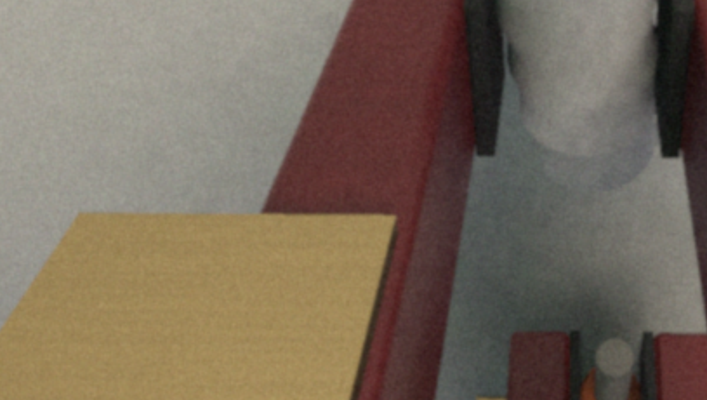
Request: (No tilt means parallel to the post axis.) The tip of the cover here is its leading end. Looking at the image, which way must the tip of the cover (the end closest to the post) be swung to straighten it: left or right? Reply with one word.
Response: left

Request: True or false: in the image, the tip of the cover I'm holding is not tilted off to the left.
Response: True

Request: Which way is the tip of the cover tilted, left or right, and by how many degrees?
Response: Right, 5 degrees

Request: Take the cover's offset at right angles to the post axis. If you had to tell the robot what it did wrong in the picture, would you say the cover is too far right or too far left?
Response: I'd say it's too far left.

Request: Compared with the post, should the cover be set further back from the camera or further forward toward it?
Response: Further forward

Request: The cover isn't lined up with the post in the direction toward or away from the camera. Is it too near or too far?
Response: Too far

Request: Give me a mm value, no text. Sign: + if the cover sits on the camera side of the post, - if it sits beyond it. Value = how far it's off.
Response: -10.1
